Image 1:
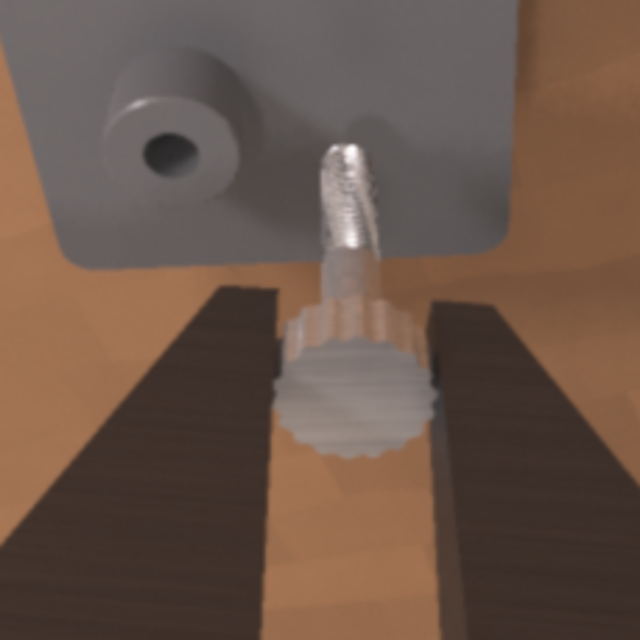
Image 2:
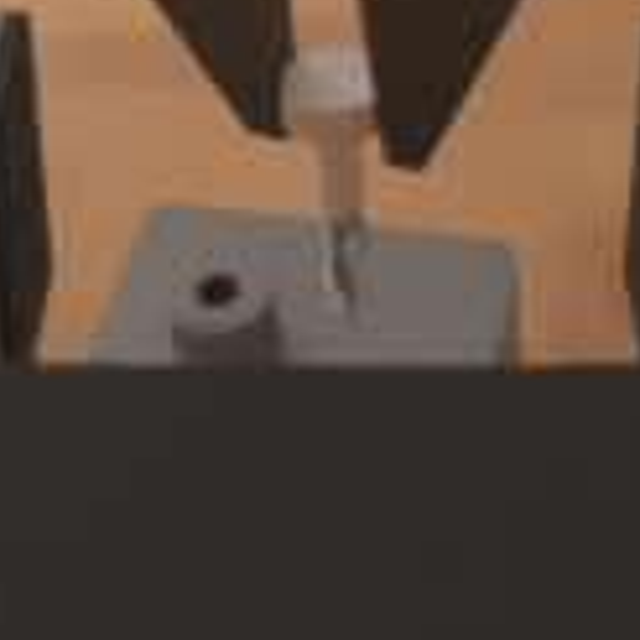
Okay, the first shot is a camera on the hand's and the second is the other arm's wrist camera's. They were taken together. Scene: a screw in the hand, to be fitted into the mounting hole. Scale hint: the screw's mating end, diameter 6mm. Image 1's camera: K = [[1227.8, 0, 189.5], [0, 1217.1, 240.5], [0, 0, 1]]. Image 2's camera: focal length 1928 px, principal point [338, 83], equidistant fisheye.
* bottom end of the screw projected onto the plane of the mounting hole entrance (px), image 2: [350, 316]
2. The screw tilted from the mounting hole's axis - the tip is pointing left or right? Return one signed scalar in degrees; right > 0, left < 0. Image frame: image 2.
-4
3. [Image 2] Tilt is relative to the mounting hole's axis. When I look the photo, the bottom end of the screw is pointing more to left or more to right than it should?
left
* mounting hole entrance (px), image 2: [217, 290]
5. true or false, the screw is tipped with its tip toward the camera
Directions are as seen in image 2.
true
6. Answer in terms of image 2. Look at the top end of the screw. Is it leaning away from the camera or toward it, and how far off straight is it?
Away from the camera, 6 degrees
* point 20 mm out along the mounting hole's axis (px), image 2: [197, 194]
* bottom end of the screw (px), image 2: [349, 309]
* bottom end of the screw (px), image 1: [347, 165]
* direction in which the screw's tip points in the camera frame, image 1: [0.09, -0.57, 0.82]
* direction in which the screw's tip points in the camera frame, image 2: [0.05, 0.82, 0.58]
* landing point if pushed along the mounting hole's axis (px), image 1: [347, 157]
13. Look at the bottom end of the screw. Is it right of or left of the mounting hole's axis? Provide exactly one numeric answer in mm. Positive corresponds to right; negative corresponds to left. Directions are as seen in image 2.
18.2
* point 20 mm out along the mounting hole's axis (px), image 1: [152, 272]
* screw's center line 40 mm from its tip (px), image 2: [335, 79]
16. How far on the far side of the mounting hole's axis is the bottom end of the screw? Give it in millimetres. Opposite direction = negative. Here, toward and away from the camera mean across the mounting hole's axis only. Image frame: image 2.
-9.3
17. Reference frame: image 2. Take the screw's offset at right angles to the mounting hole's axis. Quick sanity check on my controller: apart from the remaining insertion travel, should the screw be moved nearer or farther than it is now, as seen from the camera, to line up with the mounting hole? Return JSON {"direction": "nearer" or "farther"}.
{"direction": "farther"}
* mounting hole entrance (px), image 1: [171, 156]
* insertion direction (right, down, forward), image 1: [0.09, -0.67, 0.74]
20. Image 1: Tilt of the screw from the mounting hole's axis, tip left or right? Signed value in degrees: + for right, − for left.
0
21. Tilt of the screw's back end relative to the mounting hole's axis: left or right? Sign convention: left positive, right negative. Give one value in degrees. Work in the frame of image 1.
0
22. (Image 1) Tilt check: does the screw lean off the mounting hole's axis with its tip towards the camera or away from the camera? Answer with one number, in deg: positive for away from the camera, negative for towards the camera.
7
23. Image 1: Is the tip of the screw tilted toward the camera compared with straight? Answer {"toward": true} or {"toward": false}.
{"toward": false}
